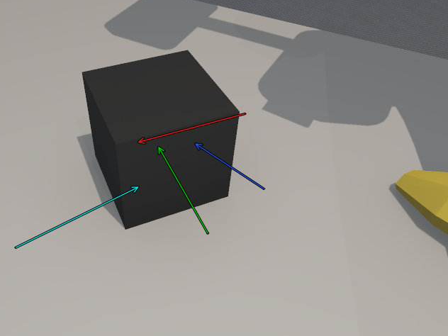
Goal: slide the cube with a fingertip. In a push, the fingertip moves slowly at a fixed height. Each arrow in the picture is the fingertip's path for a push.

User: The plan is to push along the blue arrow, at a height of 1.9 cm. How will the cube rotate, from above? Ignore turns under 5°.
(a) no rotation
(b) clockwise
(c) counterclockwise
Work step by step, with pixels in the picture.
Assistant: The push goes from (263, 188) to (195, 143).
In the picture, it goes mostly left.
The center of mass is at (157, 136). Projected to the push's height, it's at (157, 144).
The push's line passes above the center of mass.
Pushing left, above the center of mass, turns it counterclockwise.
Answer: c
